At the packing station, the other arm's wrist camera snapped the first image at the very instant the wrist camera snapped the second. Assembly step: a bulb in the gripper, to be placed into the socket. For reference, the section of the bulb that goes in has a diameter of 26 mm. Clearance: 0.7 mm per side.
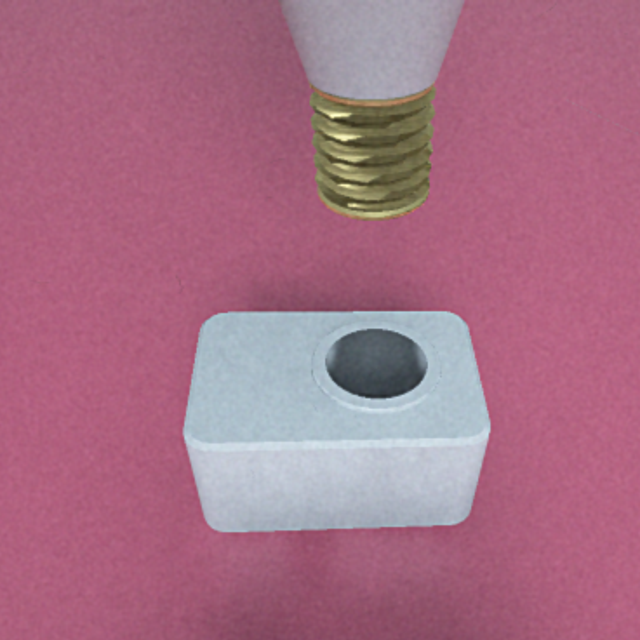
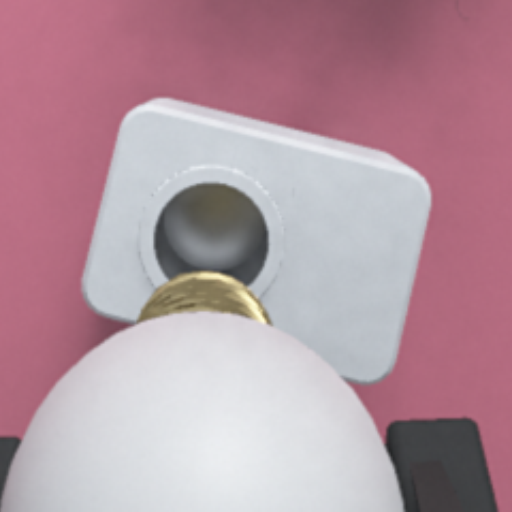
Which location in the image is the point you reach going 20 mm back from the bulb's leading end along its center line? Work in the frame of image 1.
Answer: x=372, y=103

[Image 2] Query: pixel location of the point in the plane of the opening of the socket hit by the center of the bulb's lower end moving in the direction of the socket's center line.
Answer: x=212, y=274

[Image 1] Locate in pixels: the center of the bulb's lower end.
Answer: x=373, y=193

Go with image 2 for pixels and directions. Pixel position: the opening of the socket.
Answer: x=211, y=240

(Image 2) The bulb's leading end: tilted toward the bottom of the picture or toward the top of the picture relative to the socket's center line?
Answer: Up

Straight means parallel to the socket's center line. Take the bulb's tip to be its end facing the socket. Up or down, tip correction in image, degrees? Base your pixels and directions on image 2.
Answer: Down 1.6°

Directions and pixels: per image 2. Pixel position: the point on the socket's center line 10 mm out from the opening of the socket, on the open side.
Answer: x=209, y=250

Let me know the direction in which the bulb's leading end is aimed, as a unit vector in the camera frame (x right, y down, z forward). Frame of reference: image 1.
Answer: [0.00, 0.68, 0.73]

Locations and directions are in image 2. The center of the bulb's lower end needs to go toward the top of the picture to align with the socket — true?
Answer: Yes

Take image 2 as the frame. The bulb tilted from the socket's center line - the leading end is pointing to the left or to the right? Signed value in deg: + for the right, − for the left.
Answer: -2.2

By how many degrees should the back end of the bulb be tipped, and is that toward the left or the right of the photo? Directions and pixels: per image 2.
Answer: 2.2°, toward the left.

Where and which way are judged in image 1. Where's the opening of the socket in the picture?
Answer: x=376, y=362

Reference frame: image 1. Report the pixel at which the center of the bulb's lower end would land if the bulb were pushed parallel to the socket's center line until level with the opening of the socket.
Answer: x=367, y=343

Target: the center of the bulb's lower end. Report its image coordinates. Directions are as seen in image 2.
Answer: x=204, y=341

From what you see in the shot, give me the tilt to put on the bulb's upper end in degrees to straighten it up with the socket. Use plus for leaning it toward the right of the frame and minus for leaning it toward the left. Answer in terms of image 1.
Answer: 2.6°

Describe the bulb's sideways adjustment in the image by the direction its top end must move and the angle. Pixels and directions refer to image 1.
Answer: Right, 2.6°
